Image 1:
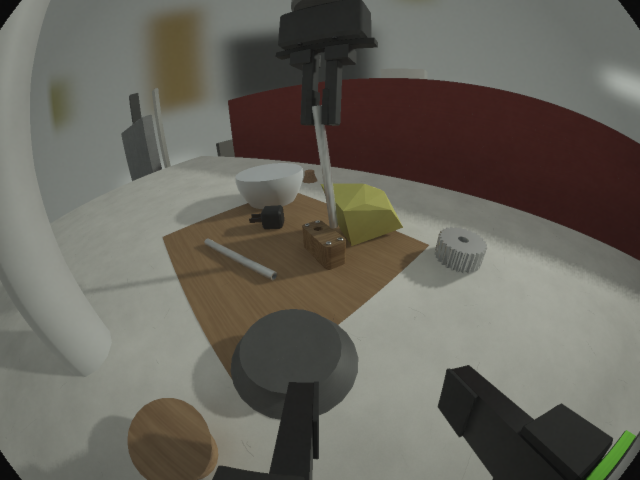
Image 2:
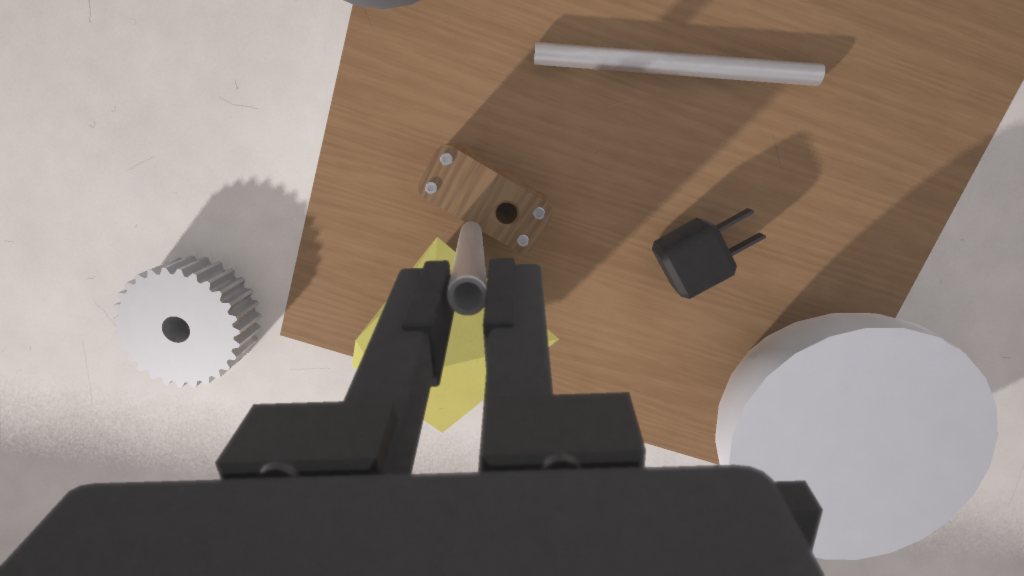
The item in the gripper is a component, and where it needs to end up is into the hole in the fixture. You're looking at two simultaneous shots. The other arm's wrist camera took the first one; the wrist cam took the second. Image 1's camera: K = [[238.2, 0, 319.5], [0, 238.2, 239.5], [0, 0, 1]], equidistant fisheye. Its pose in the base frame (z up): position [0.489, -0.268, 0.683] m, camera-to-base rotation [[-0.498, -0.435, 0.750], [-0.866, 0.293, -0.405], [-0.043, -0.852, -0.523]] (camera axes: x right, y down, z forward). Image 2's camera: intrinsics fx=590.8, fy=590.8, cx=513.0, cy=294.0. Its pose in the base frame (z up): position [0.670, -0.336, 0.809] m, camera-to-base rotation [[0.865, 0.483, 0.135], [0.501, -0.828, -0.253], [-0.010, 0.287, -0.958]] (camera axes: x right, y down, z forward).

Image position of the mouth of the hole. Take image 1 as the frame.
(318, 228)

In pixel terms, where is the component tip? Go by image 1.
(333, 226)

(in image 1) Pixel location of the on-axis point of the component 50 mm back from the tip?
(327, 181)

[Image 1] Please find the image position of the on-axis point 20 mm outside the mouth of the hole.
(317, 211)

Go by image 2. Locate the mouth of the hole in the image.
(506, 213)

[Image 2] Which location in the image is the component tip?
(471, 232)

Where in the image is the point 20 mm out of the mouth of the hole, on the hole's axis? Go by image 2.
(505, 221)

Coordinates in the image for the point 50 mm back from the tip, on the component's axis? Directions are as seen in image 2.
(470, 249)

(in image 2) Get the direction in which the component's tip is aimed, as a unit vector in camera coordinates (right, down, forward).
[-0.06, -0.22, 0.97]

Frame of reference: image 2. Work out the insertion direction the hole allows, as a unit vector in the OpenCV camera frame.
[0.01, -0.29, 0.96]

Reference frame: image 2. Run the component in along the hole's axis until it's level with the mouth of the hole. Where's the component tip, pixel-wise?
(471, 231)

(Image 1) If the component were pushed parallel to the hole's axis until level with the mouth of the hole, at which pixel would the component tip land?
(333, 228)

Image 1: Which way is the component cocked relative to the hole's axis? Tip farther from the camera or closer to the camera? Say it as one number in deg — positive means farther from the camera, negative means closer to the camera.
1.5

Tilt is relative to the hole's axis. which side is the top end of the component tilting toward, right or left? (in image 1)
left

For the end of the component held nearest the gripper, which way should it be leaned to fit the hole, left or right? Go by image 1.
right

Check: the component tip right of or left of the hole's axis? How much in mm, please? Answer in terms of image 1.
right, 16.5 mm

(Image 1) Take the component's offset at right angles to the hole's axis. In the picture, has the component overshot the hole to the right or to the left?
It has overshot to the right.

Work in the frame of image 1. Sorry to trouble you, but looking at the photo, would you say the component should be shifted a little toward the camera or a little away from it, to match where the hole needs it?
away

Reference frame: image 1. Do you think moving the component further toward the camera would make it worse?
Yes
